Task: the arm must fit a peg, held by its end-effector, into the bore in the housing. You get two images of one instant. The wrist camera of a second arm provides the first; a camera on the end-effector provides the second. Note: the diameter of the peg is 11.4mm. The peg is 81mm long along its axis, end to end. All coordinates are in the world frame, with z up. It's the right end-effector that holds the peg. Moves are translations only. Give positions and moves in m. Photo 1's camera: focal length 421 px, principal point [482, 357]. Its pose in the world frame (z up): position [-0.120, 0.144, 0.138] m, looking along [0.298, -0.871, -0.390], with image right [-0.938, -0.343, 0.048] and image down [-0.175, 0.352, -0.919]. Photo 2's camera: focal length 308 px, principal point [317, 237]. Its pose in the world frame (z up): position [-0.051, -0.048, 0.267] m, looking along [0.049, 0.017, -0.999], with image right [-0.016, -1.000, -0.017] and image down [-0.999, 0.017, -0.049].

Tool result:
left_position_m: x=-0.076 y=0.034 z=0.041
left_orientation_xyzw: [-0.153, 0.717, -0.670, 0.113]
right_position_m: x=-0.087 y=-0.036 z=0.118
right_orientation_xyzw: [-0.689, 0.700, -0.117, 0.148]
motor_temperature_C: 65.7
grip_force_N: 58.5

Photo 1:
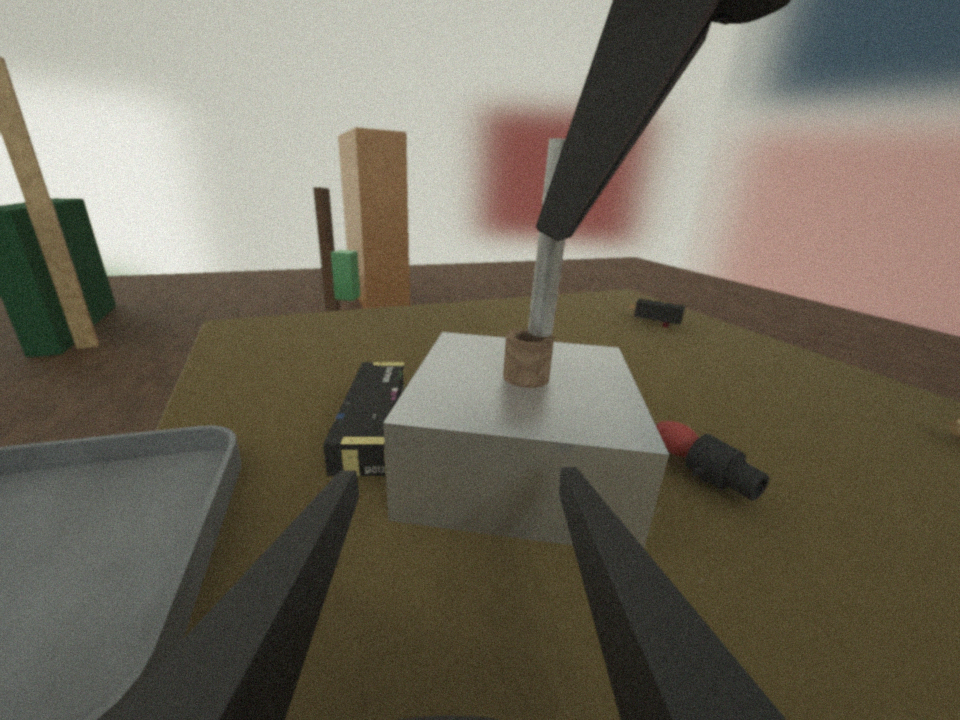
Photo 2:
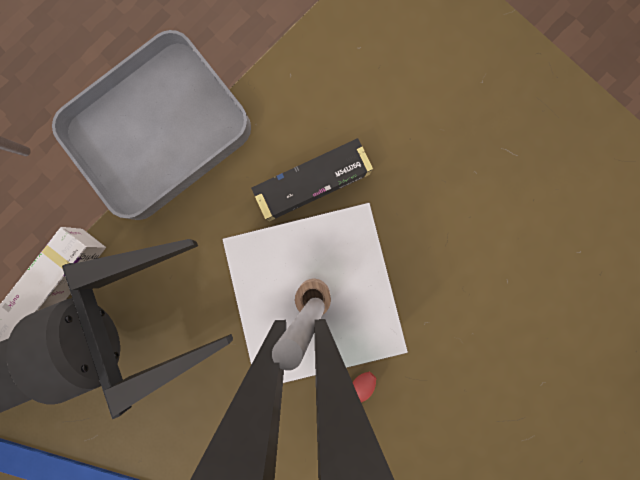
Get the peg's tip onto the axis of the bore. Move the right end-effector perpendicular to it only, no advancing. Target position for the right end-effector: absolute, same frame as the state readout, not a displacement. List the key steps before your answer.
Now at x=-0.087 y=-0.036 z=0.118
Move by x=0.004 y=0.002 z=0.000
x: -0.087 + 0.004 = -0.083
y: -0.036 + 0.002 = -0.034
z: 0.118 + 0.000 = 0.118
Answer: x=-0.083 y=-0.034 z=0.118
